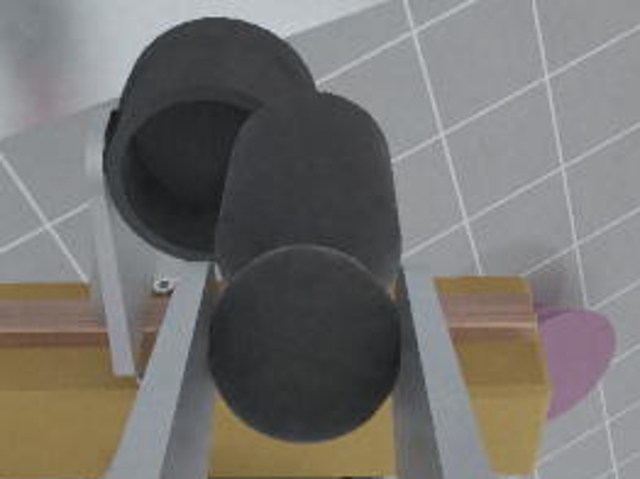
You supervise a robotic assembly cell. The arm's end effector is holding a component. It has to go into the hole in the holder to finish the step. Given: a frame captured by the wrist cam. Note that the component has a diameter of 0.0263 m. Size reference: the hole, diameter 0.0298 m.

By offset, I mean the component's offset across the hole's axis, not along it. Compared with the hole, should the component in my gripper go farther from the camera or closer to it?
It should go farther from the camera.
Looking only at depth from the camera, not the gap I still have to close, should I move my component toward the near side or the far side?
Toward the far side.
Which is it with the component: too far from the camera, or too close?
Too close to the camera, 6.4 mm.
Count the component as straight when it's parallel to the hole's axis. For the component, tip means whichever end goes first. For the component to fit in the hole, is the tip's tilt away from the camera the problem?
Yes
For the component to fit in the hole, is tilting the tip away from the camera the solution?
No
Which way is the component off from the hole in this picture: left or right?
right
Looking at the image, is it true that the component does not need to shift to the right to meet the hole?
Yes
